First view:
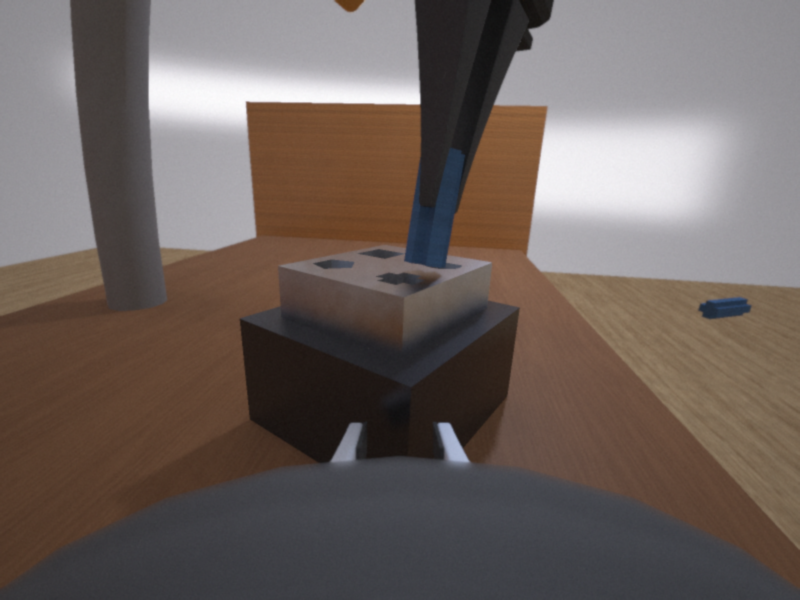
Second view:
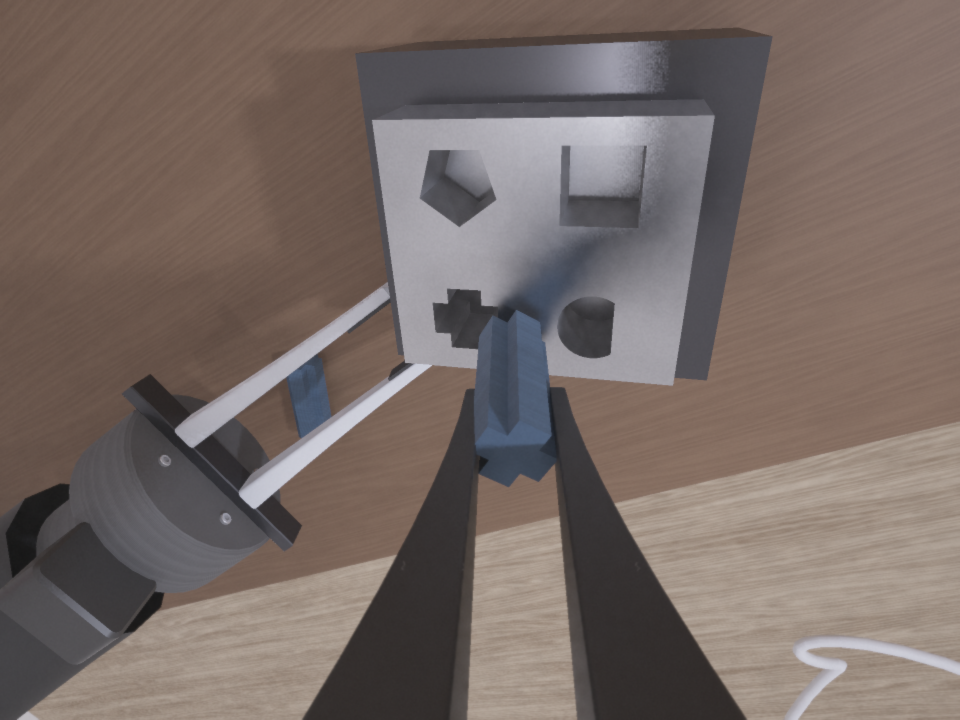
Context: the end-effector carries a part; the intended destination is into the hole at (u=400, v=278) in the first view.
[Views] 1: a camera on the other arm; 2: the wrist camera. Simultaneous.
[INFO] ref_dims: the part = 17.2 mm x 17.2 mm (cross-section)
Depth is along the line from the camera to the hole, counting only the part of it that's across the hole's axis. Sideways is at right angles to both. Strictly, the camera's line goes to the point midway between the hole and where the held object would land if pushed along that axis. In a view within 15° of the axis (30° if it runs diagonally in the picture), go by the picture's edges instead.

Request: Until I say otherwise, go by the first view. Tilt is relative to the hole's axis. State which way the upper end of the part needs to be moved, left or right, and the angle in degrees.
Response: Left, 6 degrees
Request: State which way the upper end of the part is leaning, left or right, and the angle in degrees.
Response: Right, 6 degrees
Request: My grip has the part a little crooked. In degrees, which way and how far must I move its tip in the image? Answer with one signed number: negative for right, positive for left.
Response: -6°
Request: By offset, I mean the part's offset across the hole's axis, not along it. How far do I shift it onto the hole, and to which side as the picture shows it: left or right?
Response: 10.4 mm to the left
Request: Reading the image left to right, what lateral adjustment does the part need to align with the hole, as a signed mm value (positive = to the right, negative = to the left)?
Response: -10.4 mm
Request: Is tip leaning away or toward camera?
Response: toward
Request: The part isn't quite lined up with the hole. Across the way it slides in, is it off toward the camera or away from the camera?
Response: away
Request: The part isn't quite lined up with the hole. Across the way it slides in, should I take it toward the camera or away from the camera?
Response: toward
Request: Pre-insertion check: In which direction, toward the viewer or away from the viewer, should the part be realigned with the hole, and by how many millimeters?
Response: Toward the viewer, 10.6 mm
